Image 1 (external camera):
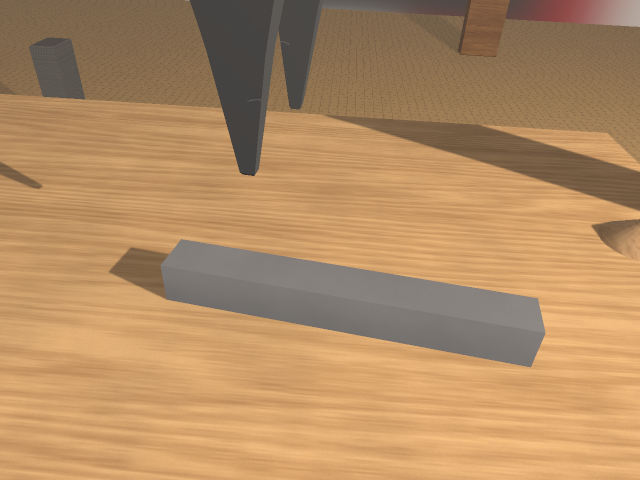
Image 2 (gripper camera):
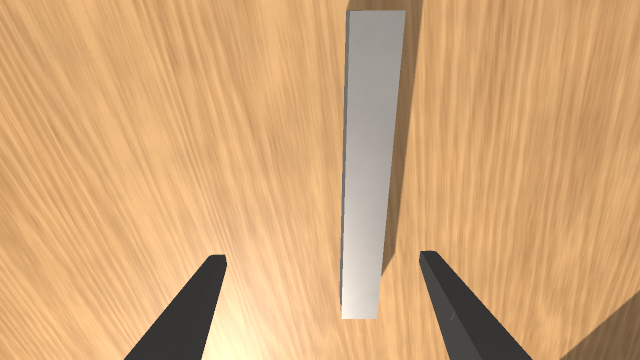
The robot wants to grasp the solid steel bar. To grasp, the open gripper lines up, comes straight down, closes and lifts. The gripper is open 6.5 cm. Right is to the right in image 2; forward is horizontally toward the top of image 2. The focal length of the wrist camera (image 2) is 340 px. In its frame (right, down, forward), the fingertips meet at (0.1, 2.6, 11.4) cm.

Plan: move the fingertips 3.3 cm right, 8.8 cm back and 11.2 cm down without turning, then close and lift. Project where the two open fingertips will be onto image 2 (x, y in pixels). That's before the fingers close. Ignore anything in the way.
(321, 253) and (408, 252)

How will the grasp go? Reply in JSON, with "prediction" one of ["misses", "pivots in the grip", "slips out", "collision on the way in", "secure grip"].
{"prediction": "pivots in the grip"}
